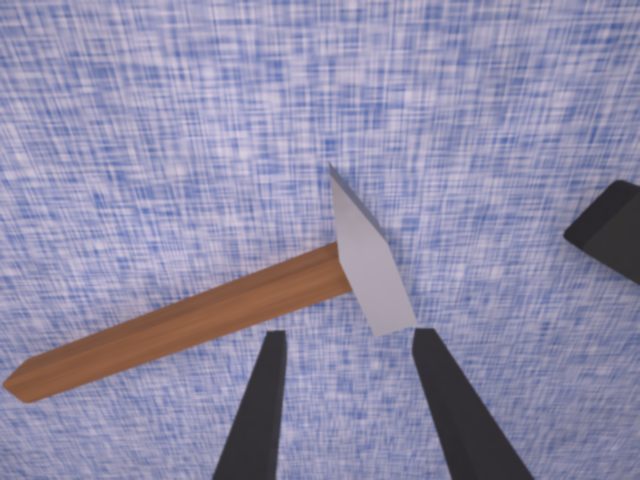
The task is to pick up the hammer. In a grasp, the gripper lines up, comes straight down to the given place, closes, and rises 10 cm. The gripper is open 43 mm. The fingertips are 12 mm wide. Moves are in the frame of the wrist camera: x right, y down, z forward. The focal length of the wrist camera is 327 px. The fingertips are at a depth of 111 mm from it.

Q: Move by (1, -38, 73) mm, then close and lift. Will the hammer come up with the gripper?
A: No.

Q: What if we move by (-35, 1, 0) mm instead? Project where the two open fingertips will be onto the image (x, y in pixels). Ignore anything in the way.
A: (182, 343) and (309, 341)

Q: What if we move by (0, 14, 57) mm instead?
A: (298, 333) and (381, 332)
